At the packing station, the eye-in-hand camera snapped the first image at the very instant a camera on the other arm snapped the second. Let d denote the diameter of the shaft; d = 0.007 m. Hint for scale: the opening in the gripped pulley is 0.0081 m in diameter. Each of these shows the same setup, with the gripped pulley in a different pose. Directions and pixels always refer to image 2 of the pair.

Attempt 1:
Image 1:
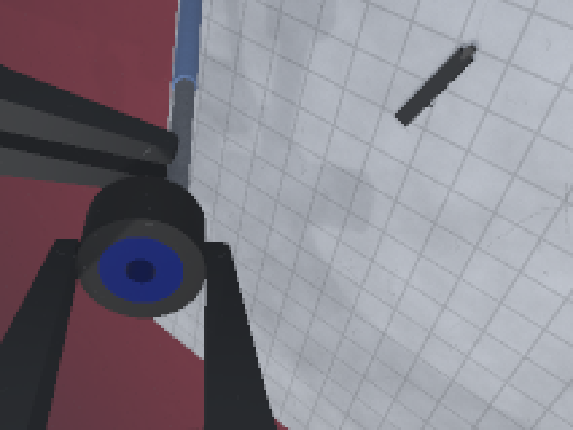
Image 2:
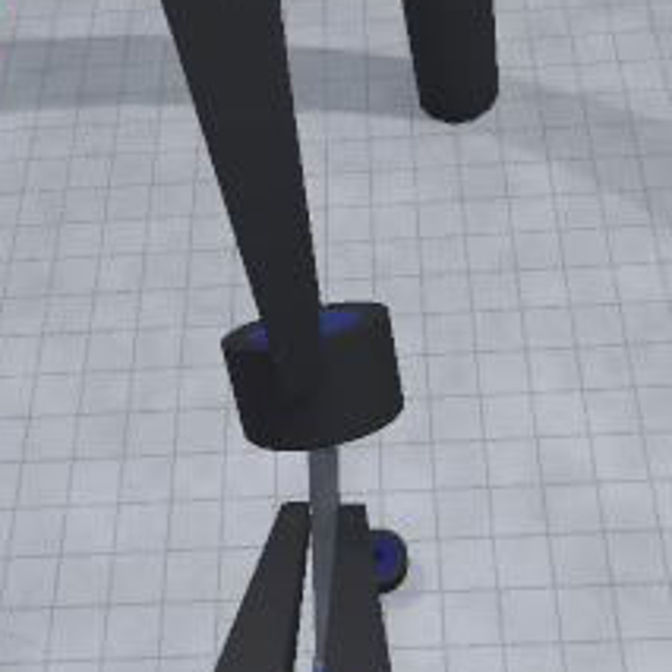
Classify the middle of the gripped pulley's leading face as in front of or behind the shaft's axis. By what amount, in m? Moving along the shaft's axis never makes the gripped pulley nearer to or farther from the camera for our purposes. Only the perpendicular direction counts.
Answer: in front, 0.008 m
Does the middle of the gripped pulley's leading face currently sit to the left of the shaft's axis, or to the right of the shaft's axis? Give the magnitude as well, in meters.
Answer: 0.000 m
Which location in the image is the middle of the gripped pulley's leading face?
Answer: [324, 420]
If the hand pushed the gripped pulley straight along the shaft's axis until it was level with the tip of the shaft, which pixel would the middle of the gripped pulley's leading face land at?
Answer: [325, 462]

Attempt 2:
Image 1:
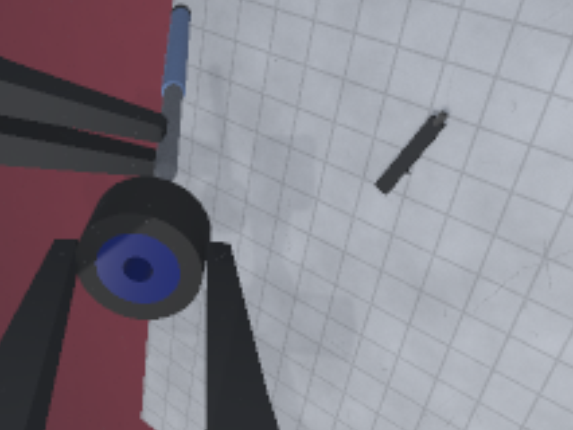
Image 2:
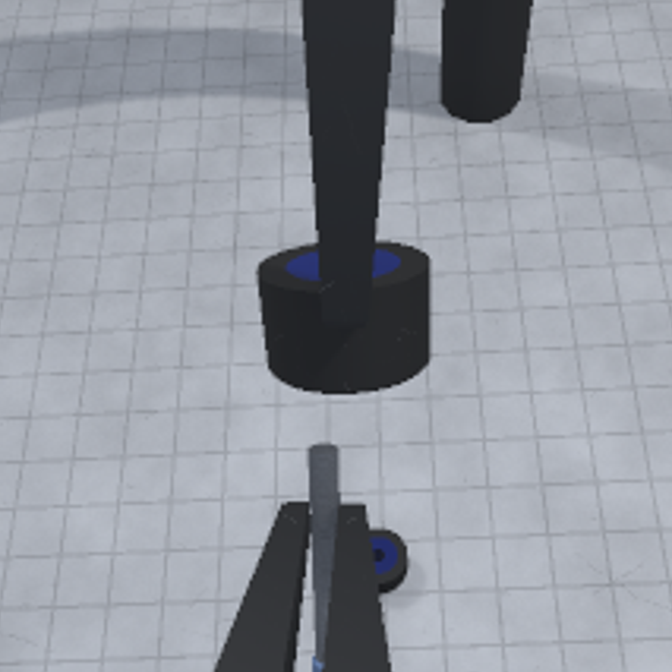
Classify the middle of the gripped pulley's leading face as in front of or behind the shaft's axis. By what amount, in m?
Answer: in front, 0.003 m
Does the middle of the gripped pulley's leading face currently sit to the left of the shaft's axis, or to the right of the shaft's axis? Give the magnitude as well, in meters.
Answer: right, 0.006 m
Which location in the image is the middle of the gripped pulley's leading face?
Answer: [349, 361]
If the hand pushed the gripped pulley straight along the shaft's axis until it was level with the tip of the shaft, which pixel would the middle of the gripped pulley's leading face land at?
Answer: [350, 452]

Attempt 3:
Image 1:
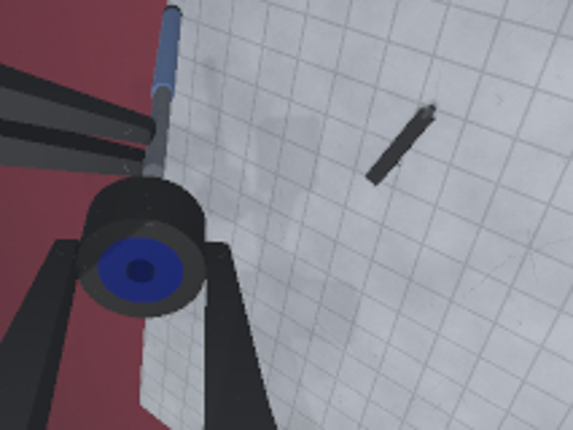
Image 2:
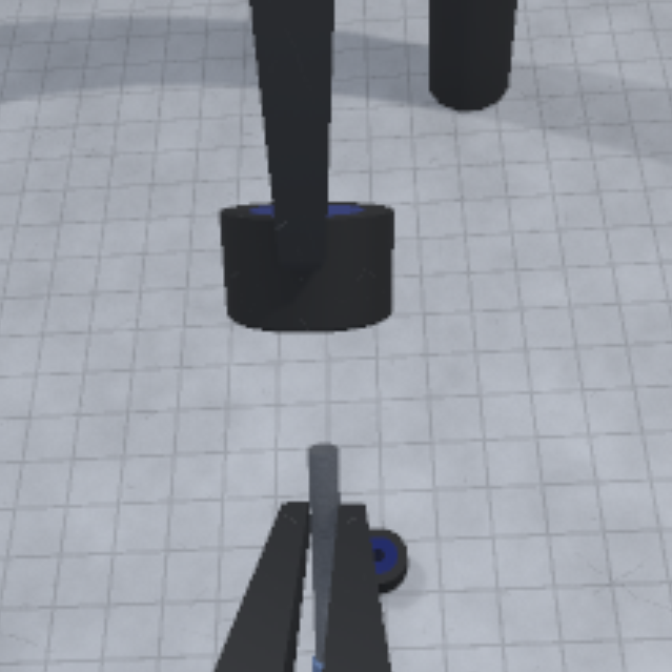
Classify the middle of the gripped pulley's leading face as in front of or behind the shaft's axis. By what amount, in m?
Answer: 0.000 m
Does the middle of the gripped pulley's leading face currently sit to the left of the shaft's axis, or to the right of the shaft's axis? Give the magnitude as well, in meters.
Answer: left, 0.002 m
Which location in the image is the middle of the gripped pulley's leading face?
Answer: [310, 314]
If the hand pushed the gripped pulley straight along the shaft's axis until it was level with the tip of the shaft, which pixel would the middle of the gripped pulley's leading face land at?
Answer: [315, 449]

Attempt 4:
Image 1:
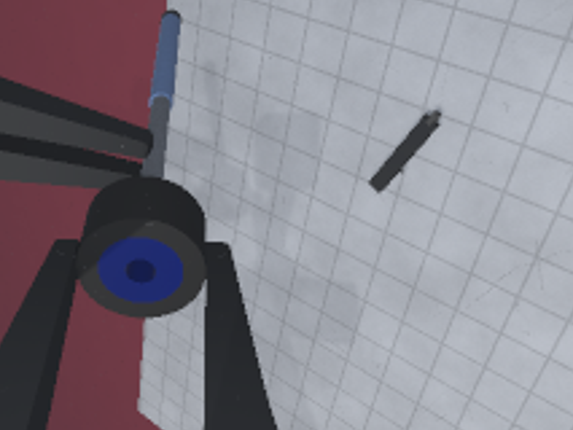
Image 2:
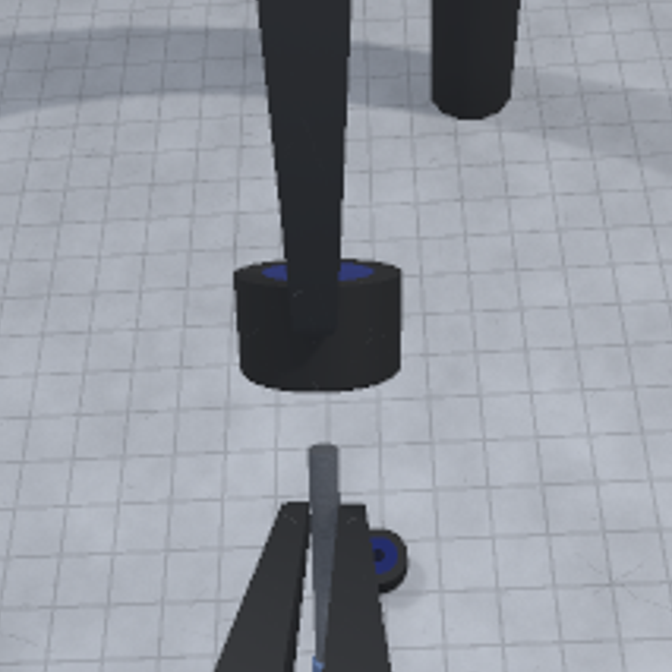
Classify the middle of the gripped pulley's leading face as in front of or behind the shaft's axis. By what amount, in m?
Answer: 0.000 m
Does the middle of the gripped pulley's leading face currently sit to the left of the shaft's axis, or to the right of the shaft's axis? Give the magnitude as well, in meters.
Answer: 0.000 m
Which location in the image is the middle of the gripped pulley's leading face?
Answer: [320, 369]
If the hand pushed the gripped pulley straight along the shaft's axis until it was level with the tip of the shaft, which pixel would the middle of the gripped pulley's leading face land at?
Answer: [323, 449]
